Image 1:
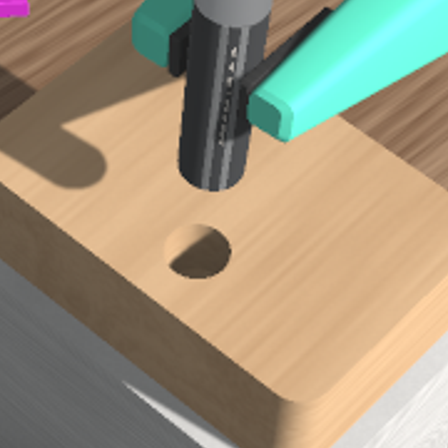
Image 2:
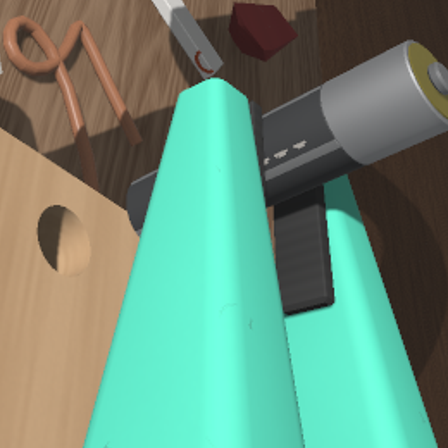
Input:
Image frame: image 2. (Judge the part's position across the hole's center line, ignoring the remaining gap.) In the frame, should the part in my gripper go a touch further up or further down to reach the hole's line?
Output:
up

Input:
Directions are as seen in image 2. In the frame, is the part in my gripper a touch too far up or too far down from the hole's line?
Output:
down

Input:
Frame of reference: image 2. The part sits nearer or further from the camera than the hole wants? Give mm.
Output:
Nearer, 1.7 mm.

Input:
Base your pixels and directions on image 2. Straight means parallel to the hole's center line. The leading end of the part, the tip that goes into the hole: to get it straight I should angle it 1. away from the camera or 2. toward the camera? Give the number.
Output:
2
